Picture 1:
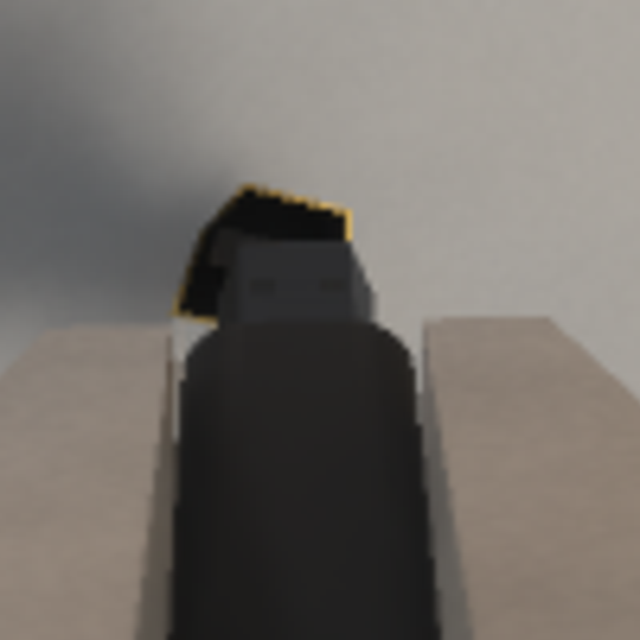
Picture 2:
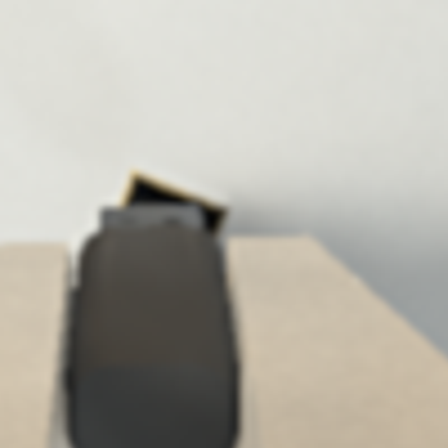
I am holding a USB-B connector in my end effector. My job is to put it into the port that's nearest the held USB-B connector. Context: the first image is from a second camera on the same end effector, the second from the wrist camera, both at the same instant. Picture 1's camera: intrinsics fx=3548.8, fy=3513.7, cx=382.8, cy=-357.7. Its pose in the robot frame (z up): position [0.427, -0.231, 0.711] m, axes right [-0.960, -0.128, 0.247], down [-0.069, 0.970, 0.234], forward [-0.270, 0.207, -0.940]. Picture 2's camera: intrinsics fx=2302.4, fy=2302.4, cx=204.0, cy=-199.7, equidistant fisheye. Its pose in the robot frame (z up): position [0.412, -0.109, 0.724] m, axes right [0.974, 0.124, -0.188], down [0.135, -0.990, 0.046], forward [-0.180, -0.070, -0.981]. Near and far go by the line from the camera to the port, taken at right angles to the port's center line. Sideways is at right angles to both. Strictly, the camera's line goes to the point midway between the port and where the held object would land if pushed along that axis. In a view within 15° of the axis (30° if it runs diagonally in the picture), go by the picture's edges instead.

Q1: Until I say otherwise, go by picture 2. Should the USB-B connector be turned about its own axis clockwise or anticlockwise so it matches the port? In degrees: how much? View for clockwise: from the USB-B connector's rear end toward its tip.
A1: Clockwise, 20.6 degrees
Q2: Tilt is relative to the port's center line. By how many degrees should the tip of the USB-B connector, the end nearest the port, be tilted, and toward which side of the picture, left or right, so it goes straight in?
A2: 12.4° to the right
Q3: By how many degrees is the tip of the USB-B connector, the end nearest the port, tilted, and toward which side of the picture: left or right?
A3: 12.4° to the left
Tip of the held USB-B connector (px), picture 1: (296, 305)
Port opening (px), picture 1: (271, 264)
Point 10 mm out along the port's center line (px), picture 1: (314, 343)
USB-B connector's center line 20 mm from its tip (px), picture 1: (300, 485)
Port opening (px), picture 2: (164, 232)
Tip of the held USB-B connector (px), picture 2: (150, 248)
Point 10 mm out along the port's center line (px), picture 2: (139, 260)
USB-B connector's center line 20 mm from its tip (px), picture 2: (151, 313)
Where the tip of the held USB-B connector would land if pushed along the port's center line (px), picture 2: (163, 233)
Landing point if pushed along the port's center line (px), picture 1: (273, 263)
